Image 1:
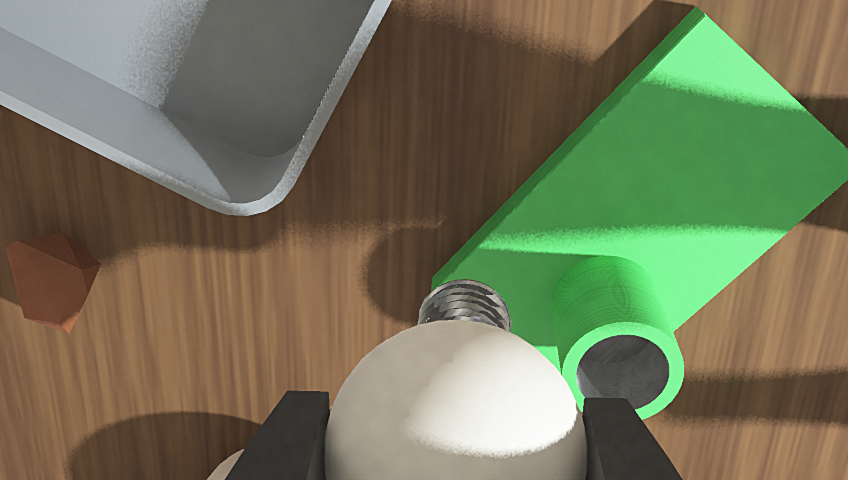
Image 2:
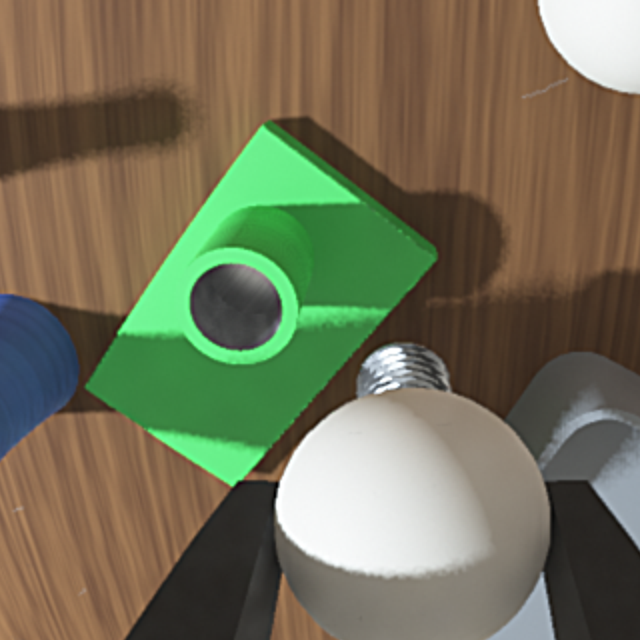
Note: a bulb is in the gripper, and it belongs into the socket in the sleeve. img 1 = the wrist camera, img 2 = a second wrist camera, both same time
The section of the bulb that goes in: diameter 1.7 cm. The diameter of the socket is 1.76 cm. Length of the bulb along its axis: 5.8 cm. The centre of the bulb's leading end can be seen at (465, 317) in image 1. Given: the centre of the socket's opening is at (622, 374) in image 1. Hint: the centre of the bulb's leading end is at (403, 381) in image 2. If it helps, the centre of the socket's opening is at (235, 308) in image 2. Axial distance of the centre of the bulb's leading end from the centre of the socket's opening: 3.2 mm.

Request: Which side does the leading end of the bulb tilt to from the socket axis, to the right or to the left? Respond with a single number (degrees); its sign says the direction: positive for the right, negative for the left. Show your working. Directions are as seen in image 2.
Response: Leading end at (403, 381)
50 mm back along its center line: (416, 582)
If it were straight, that would be at (404, 577)
The difference has a component of 13.0 px to the right
At about 7.85 px/mm, that's 13.0 / 7.85 = 1.7 mm
Its tail end leans asin(1.7 / 50) = 2° that way, so its leading end points to the left
Answer: -2

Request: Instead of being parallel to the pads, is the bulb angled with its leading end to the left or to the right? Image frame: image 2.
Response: left

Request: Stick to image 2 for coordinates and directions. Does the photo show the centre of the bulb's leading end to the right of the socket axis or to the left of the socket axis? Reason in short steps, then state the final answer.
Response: Leading end at (403, 381), socket at (235, 308)
Gap along the axis ≈ 3.2 mm
Pushed straight in, it lands at (403, 372)
Its miss has a component of 178.9 px to the right
Scale that way ≈ 5.47 px/mm
Offset = 178.9 / 5.47 = 32.7 mm
Answer: right

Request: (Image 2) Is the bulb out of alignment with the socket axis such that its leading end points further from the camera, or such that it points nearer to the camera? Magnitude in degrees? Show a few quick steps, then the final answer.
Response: If it were straight, the bulb would be seen about 30° from end-on
It's seen about 31° from end-on
Its tail end leans 31 - 30 = 1° further from the camera, so its leading end points nearer to the camera
Answer: nearer, 1 deg

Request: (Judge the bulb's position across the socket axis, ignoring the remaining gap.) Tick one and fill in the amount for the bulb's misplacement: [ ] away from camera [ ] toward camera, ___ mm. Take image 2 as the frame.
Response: Away from camera, 5.3 mm

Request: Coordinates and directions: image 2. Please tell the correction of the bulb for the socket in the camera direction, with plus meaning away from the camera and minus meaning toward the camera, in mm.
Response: -5.3 mm
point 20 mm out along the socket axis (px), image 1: (639, 440)
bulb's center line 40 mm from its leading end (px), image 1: (454, 455)
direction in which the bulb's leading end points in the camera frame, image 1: [0.08, -0.42, 0.90]
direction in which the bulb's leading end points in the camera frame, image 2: [-0.04, -0.46, 0.89]
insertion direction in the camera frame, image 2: [-0.01, -0.44, 0.90]
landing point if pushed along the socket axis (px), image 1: (465, 308)
